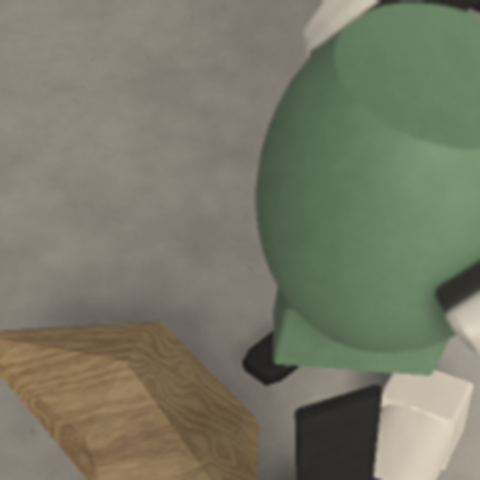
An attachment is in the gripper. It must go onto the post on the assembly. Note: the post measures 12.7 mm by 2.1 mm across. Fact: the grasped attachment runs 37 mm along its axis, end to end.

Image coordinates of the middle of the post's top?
(339, 401)
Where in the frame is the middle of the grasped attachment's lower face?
(352, 342)
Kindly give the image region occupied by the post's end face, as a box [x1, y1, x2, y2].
[292, 382, 384, 420]
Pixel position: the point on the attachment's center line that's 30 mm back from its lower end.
(421, 142)
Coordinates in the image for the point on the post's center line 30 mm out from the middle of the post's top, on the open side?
(346, 216)
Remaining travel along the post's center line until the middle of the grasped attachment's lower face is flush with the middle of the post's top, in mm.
13.8 mm
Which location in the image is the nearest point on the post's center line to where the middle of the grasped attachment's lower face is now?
(342, 326)
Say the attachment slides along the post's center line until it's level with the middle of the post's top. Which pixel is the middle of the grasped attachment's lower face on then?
(348, 416)
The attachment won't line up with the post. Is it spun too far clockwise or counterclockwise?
It's spun 20° too far clockwise.
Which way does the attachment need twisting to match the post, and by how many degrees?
Counterclockwise, 20°
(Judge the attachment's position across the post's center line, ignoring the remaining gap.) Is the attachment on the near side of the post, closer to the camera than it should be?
Yes
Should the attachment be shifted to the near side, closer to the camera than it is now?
No
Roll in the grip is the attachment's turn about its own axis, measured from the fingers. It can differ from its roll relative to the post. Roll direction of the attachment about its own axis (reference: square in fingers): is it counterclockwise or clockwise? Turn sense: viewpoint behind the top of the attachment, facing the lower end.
Clockwise
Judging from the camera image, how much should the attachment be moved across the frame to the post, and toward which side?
1.3 mm toward the left
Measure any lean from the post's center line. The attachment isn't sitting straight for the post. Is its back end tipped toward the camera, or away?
Toward
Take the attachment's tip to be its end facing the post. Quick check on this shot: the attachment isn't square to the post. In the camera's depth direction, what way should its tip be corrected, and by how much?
Toward the camera, 7°
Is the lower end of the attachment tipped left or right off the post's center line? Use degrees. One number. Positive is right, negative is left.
-10
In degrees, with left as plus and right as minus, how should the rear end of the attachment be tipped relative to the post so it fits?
+10°
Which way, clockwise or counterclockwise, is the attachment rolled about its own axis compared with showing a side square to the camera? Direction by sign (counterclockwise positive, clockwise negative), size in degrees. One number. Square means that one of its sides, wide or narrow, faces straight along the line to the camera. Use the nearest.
18
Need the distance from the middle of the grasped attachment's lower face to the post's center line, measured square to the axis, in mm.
2.8 mm
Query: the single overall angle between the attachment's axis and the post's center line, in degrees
12°
